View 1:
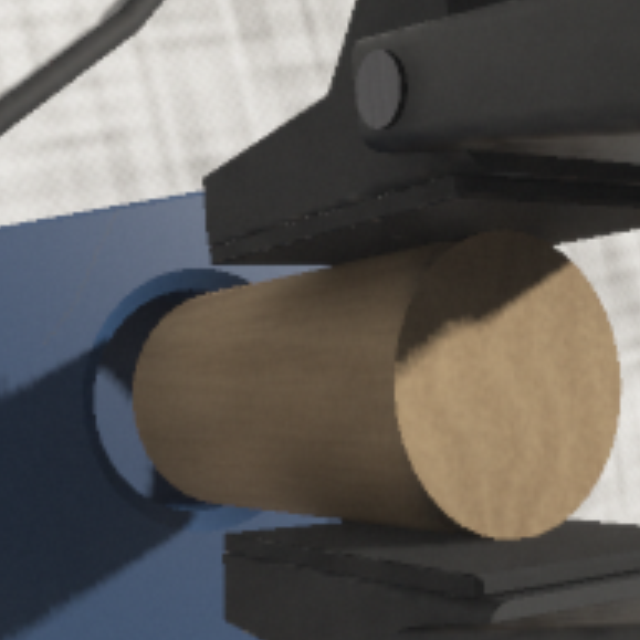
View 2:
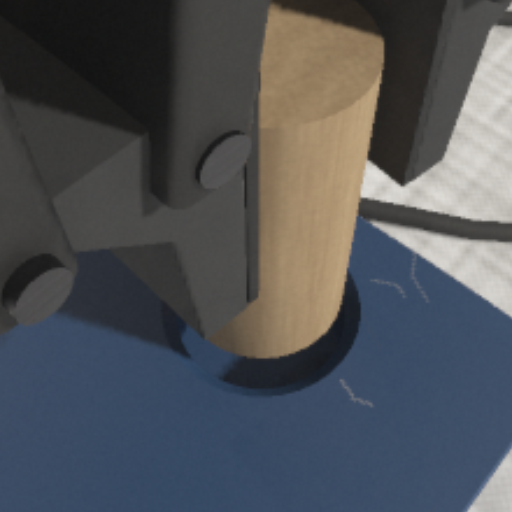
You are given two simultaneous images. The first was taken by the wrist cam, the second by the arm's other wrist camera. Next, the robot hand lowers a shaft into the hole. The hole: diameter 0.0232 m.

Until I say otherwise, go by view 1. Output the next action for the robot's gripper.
It's lined up and straight, so push it straight in.
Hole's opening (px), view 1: (205, 399)
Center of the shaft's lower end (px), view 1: (229, 398)
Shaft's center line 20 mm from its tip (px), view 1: (336, 393)
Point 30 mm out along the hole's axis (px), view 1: (367, 391)
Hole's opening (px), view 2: (261, 306)
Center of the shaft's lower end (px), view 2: (261, 286)
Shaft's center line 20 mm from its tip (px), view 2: (263, 196)
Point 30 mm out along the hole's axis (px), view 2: (263, 170)
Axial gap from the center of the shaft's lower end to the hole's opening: 5.3 mm
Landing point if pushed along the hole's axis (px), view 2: (261, 306)
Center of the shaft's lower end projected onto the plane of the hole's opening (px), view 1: (205, 399)
